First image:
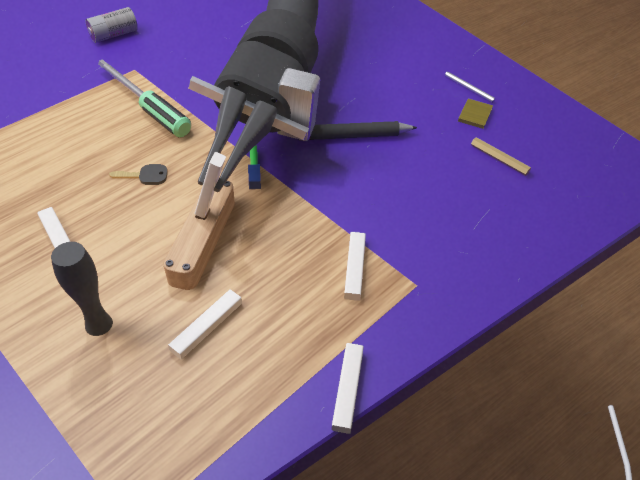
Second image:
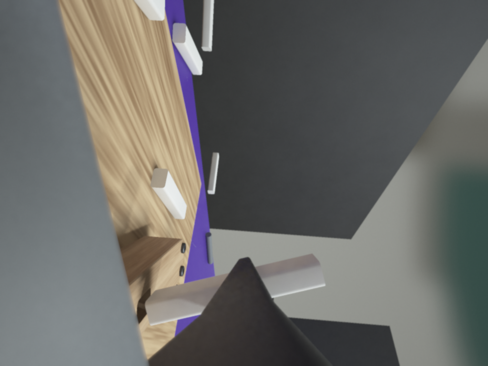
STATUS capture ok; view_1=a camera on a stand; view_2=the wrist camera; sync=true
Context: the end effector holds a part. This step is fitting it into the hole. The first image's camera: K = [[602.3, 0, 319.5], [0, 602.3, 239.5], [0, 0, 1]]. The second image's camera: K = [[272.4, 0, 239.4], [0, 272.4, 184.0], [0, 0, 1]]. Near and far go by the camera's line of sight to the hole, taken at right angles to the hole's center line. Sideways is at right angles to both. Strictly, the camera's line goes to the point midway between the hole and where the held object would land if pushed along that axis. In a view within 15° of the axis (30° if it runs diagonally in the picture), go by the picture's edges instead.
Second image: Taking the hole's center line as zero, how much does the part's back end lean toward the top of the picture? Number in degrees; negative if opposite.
15.9
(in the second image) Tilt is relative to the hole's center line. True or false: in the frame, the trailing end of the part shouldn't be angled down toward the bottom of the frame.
False
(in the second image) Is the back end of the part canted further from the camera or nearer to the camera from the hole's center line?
nearer
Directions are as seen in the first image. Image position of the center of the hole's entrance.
(202, 213)
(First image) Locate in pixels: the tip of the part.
(201, 210)
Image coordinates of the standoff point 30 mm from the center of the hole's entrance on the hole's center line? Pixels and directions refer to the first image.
(198, 186)
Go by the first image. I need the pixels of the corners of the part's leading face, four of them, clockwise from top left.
(199, 203), (209, 207), (204, 218), (193, 214)
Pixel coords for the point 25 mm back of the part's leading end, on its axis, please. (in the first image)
(207, 191)
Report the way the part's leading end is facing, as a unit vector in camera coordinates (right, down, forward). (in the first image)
[-0.34, 0.56, 0.76]
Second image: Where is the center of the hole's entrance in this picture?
(143, 306)
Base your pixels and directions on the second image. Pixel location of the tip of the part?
(153, 306)
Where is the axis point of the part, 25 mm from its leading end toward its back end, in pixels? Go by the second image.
(219, 291)
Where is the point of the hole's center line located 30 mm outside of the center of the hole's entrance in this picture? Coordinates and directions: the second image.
(225, 313)
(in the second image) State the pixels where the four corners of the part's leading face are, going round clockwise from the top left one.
(156, 288), (161, 310), (150, 327), (144, 303)
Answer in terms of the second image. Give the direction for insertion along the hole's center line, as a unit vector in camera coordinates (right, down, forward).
[-1.00, -0.07, 0.03]
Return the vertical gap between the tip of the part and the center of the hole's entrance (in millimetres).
3.4
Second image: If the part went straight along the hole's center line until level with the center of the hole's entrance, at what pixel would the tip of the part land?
(144, 306)
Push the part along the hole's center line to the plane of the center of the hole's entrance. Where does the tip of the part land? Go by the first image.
(202, 213)
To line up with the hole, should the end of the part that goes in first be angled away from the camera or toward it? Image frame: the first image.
toward
